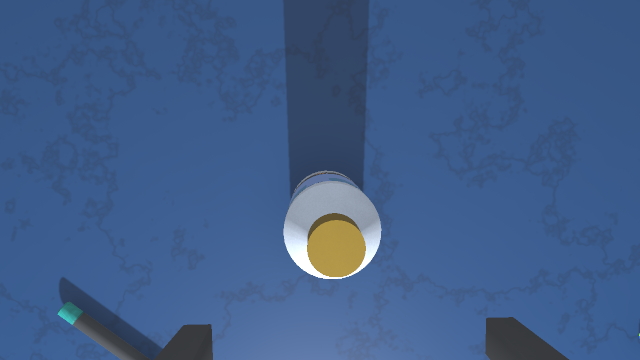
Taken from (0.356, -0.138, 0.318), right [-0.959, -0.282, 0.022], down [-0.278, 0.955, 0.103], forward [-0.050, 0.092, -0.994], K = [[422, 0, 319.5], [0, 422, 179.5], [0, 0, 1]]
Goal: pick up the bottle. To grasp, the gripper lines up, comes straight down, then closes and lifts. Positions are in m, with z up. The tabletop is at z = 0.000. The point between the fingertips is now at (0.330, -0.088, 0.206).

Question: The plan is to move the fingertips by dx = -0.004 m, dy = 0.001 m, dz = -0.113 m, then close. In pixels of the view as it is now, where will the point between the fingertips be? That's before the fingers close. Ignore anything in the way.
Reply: (337, 244)

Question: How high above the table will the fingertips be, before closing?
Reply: 0.094 m

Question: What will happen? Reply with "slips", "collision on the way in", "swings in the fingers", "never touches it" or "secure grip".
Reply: secure grip

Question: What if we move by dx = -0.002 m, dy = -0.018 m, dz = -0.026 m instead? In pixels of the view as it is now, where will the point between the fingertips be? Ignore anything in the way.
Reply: (363, 254)

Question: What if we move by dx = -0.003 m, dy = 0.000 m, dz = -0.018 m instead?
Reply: (354, 315)
